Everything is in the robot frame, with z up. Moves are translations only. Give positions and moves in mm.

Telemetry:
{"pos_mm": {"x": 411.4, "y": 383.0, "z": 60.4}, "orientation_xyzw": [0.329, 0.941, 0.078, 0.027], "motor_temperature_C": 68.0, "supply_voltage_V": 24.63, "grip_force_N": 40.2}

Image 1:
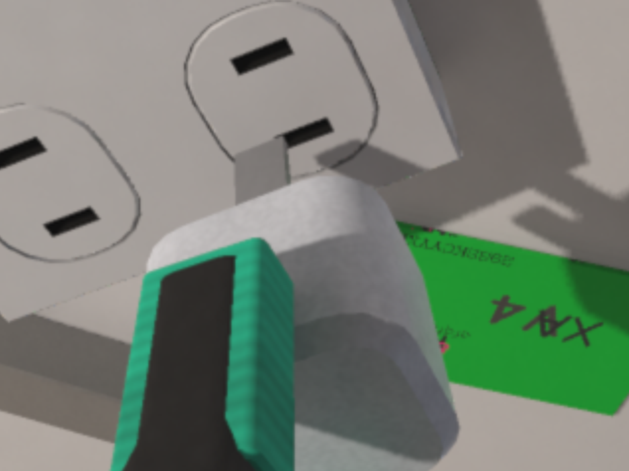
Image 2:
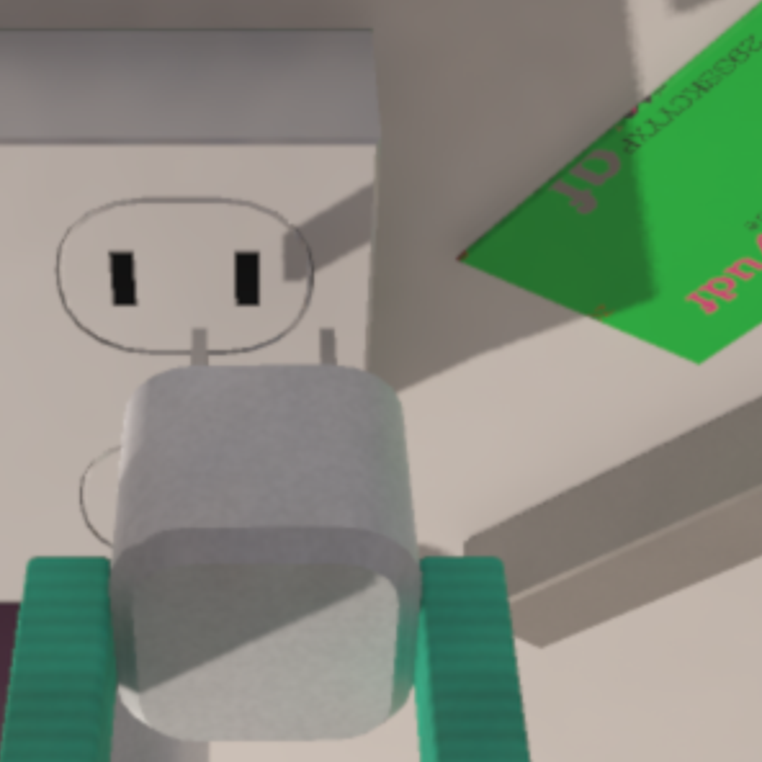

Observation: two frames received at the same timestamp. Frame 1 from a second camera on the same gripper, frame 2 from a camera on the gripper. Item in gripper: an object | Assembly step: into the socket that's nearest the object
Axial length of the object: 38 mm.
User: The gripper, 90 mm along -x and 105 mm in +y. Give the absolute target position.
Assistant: {"x": 321.4, "y": 488.0, "z": 60.4}
